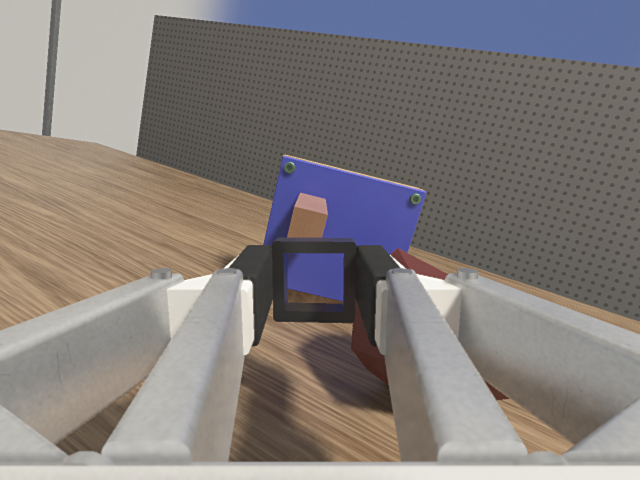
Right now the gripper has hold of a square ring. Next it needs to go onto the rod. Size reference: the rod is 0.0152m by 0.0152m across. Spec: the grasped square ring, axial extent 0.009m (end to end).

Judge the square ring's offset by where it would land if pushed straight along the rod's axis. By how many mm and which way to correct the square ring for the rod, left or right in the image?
4.0 mm left

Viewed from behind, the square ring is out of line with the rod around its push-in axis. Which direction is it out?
Counterclockwise

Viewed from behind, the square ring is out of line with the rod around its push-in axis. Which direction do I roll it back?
Clockwise

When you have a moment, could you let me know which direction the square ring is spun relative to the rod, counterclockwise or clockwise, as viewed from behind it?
Counterclockwise

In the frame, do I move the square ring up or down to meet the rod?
up

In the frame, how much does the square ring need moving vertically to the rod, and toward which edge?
9.6 mm, toward the top edge
